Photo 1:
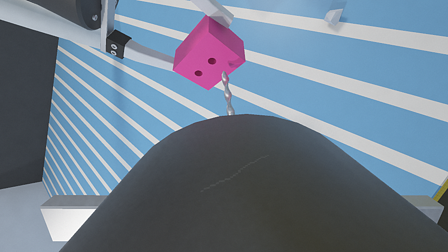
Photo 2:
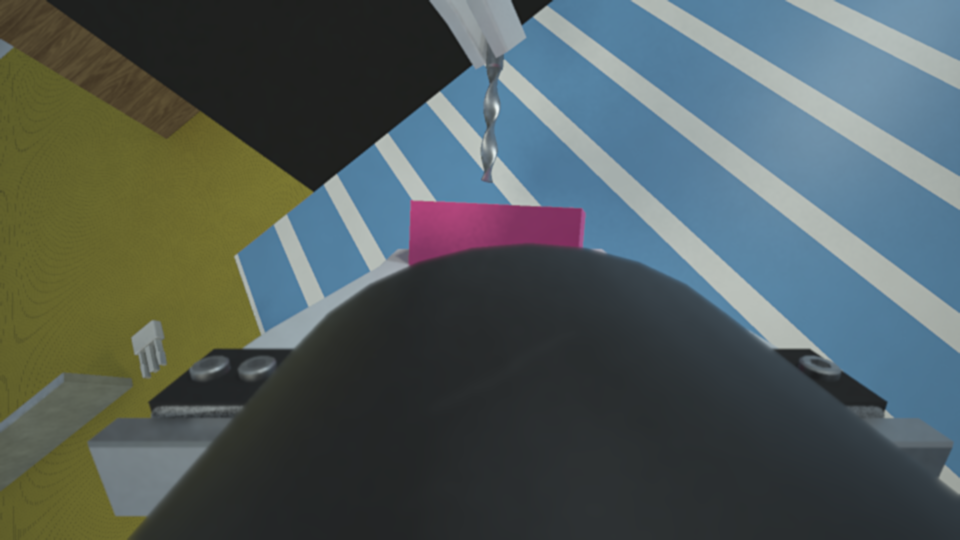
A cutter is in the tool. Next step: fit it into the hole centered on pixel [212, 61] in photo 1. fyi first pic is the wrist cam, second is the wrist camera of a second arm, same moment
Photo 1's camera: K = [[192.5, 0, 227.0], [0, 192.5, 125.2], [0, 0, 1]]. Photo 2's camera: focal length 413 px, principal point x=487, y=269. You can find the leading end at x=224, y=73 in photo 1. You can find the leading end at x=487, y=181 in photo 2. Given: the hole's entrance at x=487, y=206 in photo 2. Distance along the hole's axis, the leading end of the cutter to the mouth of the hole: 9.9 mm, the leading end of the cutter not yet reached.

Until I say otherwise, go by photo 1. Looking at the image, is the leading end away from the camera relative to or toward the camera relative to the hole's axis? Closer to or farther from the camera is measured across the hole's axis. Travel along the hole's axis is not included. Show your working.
Photo 1: leading end at x=224, y=73, hole at x=212, y=61
Photo 2: leading end at x=487, y=181, hole at x=487, y=206
Let g be the gap along the axis, d the offset away from photo 1's camera, and s the offset to the right in photo 1
s ≈ 11.3 mm
In photo 1 it looks 9.9 mm out along the axis: 0.66 g + 0.75 d - 0.03 s = 9.9
In photo 2 it looks 9.4 mm out along the axis: 1.0 g - 0.02 d - 0.03 s = 9.4
Solving: g = 9.8 mm, d = 5.0 mm
Answer: Away

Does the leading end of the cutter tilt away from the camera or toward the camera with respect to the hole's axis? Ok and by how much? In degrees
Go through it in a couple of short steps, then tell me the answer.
If it were straight, the cutter would be seen about 45° from end-on
It's seen about 49° from end-on
Its tail end leans 49 - 45 = 4° away from the camera, so its leading end points toward the camera
Answer: 4 degrees toward

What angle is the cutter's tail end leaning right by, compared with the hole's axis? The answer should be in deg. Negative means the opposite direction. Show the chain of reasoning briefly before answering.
Leading end at x=224, y=73
30 mm back along its center line: x=228, y=100
If it were straight, that would be at x=225, y=99
The difference has a component of 3.6 px right
At about 1.19 px/mm, that's 3.6 / 1.19 = 3.0 mm
Its tail end leans asin(3.0 / 30) = 6° that way, so its leading end points left
Answer: 6
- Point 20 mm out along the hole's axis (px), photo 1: x=211, y=77
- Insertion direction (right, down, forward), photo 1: [-0.03, -0.87, 0.50]
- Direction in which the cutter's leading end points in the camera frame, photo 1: [-0.13, -0.89, 0.44]
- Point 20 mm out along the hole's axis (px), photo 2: x=490, y=149
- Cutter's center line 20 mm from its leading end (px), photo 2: x=490, y=129
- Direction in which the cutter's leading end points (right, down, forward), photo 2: [-0.06, 1.00, 0.00]
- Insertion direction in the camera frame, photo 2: [-0.06, 0.99, 0.12]
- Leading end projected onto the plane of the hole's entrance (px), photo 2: x=485, y=207
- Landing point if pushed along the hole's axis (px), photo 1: x=224, y=65
